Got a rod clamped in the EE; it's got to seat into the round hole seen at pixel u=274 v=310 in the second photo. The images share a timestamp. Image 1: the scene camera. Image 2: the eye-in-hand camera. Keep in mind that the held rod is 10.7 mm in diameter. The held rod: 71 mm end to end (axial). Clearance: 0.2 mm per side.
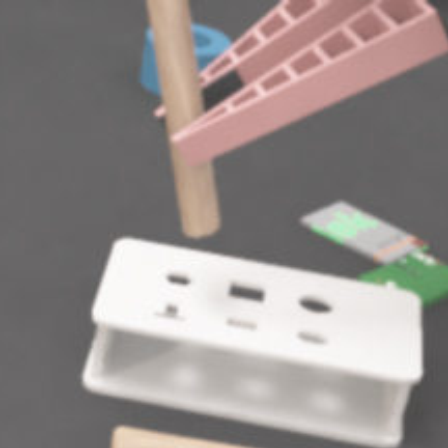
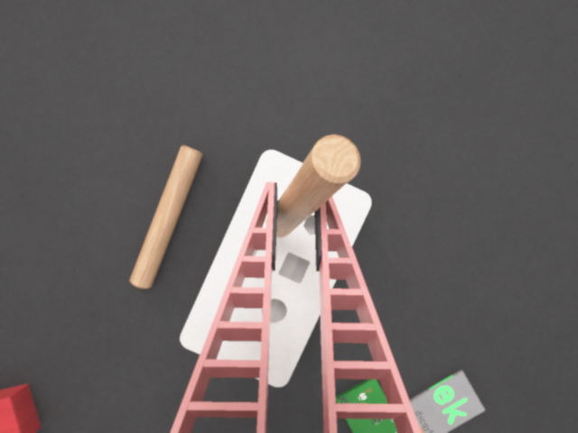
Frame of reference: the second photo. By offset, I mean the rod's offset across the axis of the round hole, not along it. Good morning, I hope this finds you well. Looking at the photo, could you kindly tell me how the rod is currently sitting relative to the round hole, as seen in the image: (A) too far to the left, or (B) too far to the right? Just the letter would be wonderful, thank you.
B
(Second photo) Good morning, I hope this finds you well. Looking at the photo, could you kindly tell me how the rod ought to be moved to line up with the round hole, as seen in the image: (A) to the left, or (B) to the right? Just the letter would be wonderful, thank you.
A
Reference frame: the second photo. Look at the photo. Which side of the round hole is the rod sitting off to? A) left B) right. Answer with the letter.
B
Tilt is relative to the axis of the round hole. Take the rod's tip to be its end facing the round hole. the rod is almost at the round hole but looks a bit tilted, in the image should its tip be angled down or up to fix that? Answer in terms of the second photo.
its tip should be angled up.
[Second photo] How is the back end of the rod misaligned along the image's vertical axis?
Tilted up
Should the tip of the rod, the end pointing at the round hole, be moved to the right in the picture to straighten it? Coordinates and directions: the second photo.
Yes
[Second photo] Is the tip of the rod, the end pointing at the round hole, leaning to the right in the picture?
No
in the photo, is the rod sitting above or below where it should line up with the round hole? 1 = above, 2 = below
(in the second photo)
1
